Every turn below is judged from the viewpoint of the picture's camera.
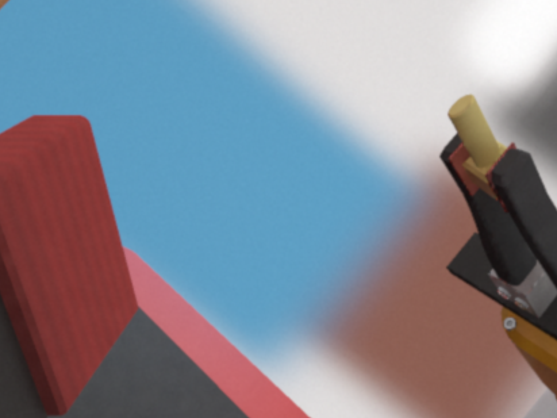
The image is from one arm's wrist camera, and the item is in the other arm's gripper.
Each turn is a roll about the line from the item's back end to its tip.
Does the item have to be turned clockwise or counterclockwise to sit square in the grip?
counterclockwise
